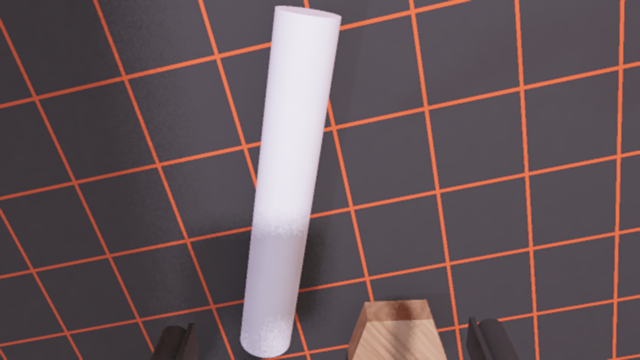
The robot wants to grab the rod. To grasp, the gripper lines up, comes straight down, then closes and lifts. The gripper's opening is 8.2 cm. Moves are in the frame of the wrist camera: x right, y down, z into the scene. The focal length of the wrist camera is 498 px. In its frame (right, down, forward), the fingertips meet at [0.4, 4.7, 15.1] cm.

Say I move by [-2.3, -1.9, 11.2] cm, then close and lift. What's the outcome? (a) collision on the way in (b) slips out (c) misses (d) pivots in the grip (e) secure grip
e

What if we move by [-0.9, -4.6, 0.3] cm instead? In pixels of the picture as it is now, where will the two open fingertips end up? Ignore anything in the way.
[170, 187] and [434, 180]

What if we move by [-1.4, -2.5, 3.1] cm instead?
[180, 242] and [404, 237]

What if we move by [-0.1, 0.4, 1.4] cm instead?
[205, 336] and [452, 330]

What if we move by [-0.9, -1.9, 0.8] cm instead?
[175, 269] and [431, 263]

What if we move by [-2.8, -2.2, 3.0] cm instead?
[141, 249] and [365, 244]

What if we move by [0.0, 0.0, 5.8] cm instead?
[230, 293] and [426, 289]

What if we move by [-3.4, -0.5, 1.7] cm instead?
[107, 305] and [349, 300]

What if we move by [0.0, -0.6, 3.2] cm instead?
[218, 294] and [441, 289]
